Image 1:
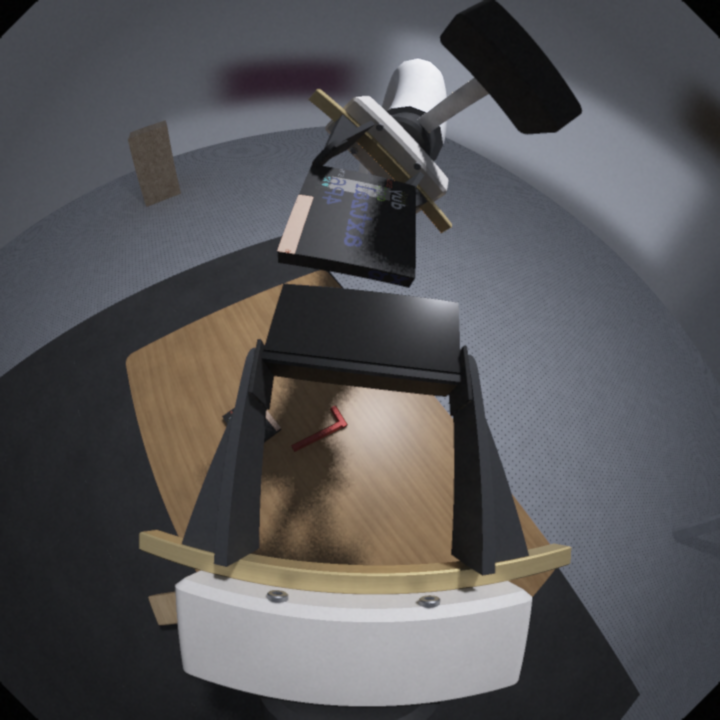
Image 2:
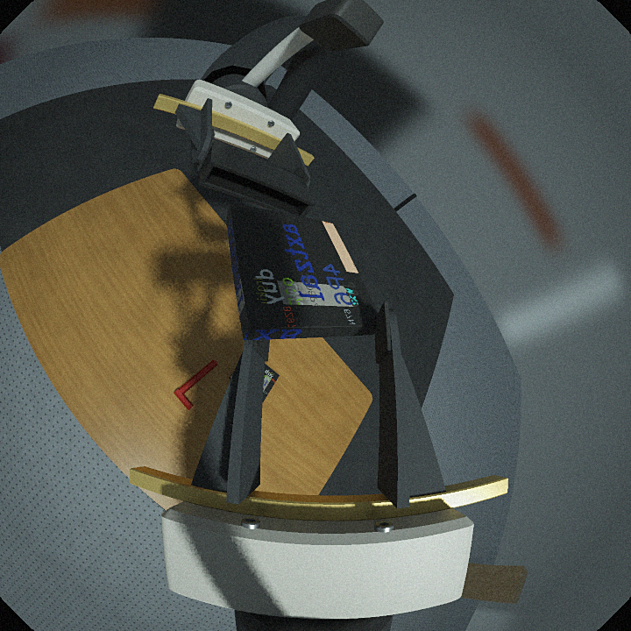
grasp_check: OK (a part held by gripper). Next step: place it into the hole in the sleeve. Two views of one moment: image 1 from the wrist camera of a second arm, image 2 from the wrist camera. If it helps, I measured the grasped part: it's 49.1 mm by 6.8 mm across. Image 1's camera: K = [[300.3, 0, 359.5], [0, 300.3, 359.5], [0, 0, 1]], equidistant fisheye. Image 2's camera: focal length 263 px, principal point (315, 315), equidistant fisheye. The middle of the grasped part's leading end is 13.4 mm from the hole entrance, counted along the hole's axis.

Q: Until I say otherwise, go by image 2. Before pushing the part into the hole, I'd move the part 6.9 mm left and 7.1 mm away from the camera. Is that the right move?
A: Not yet. That move goes the wrong way. Swing the part's tail end 2° left, pivoting on its leading end. Roll it 11° clockwise, as seen from its tail end. Shift the part 6.9 mm left and 7.1 mm toward the camera. Then slide it straight in.

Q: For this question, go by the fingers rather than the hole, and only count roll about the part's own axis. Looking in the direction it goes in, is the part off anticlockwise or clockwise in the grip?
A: clockwise

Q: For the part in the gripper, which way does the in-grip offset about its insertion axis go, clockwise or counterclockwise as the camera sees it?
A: clockwise
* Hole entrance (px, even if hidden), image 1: (369, 302)
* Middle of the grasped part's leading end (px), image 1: (345, 269)
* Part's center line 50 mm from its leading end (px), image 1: (361, 186)
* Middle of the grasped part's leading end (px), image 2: (282, 219)
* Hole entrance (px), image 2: (260, 193)
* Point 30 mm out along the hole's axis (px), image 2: (270, 237)
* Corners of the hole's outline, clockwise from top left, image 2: (213, 167), (309, 206), (299, 217), (205, 182)
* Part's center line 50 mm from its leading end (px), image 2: (316, 314)
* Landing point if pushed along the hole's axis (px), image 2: (278, 201)
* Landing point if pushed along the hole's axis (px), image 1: (339, 299)
